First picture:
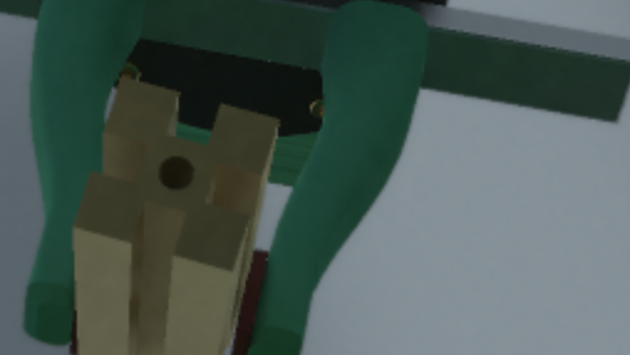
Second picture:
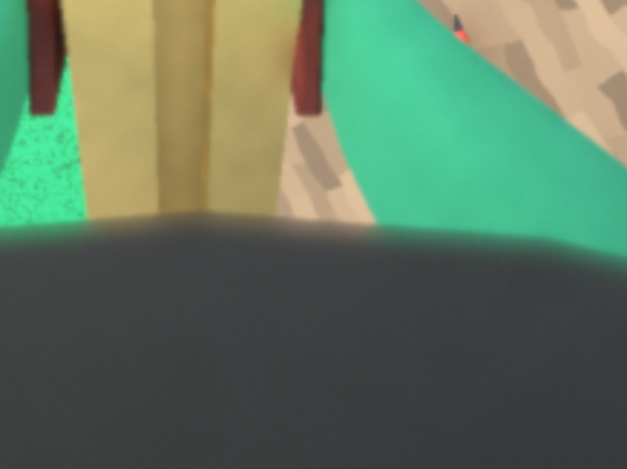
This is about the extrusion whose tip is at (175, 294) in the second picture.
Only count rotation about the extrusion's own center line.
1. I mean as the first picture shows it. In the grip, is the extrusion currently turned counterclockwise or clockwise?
Clockwise
